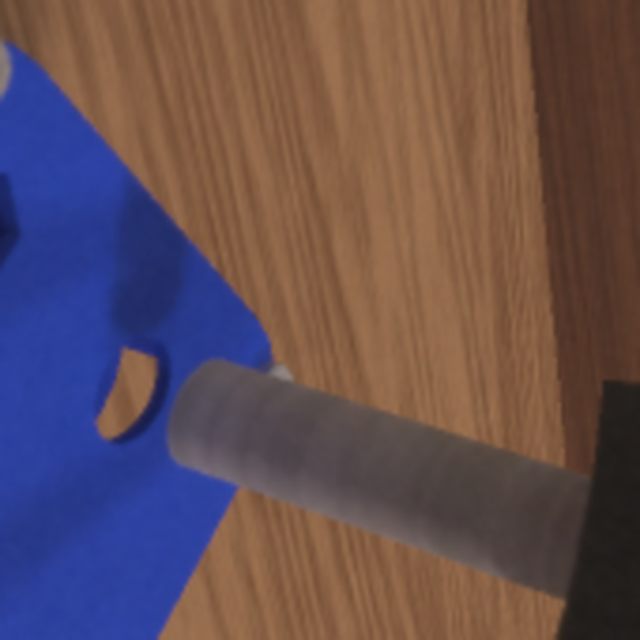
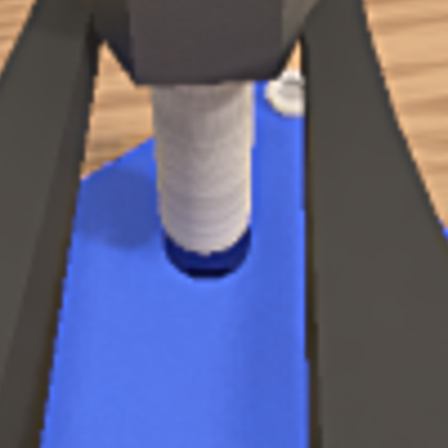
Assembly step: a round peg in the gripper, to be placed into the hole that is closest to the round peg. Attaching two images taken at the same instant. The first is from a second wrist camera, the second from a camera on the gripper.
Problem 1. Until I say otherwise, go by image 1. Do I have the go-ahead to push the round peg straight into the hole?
Yes. It's lined up and straight, so push it straight in.
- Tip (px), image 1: [204, 412]
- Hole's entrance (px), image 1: [133, 389]
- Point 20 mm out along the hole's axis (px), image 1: [300, 444]
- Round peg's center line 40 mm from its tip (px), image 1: [569, 535]
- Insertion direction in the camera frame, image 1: [-0.90, -0.20, 0.38]
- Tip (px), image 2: [204, 209]
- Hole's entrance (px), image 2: [206, 237]
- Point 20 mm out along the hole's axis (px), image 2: [203, 167]
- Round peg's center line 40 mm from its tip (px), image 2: [200, 42]
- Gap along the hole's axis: 8.8 mm
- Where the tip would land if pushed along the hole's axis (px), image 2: [205, 238]
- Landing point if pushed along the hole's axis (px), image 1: [133, 389]
